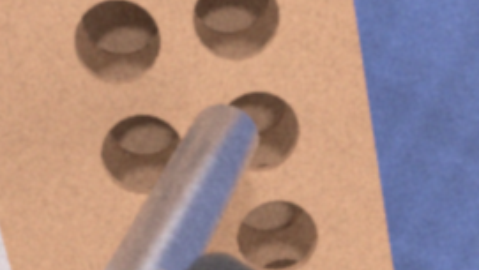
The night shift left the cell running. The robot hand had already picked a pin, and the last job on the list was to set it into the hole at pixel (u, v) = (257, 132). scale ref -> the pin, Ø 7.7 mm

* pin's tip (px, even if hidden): [226, 133]
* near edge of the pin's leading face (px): [218, 106]
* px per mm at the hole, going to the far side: 7.9
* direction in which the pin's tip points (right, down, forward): [0.27, -0.53, 0.80]
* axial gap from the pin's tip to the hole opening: 12.3 mm
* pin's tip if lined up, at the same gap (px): [266, 164]
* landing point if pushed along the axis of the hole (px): [220, 103]
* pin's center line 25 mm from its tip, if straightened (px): [240, 213]
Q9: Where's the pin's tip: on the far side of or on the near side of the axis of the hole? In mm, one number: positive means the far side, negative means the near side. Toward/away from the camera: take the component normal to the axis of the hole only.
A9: -4.6
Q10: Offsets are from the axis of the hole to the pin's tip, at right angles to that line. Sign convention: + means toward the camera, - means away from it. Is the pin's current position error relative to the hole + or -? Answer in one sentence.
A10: The error is +.
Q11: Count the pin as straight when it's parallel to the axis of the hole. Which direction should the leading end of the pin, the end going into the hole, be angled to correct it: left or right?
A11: left
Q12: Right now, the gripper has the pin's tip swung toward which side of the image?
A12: Right
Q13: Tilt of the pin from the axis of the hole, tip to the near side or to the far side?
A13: near side
